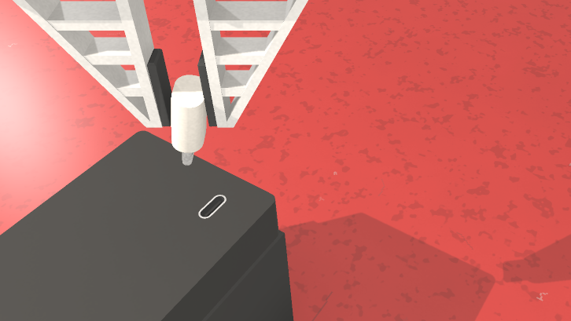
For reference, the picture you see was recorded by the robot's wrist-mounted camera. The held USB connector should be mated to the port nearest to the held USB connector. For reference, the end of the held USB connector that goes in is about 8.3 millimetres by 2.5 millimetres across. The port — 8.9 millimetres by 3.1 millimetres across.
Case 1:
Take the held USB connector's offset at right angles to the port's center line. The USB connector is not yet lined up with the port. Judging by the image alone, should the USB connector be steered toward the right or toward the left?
Toward the right
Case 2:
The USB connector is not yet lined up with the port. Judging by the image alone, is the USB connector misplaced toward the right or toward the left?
Toward the left
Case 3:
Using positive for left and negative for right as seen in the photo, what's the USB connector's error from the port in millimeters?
+3.1 mm
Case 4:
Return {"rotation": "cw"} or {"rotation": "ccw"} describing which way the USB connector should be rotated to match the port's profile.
{"rotation": "cw"}
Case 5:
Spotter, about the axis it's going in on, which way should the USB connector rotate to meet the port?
Clockwise
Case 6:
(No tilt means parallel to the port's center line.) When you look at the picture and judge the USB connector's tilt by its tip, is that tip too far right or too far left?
The tip is too far left.
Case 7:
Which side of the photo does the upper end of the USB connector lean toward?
The right.
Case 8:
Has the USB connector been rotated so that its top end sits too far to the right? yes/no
yes
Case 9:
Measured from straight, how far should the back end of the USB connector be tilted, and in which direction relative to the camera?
10°, away from the camera
